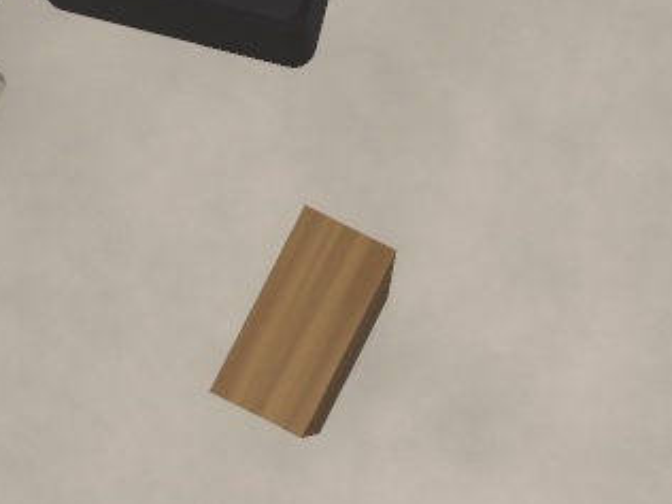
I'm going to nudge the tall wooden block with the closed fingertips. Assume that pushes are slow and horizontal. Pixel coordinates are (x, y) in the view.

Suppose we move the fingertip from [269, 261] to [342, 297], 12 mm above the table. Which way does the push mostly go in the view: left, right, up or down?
right

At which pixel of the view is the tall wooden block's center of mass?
[313, 337]

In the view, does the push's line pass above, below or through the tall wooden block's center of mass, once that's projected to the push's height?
Above it

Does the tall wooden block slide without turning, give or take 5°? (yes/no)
no
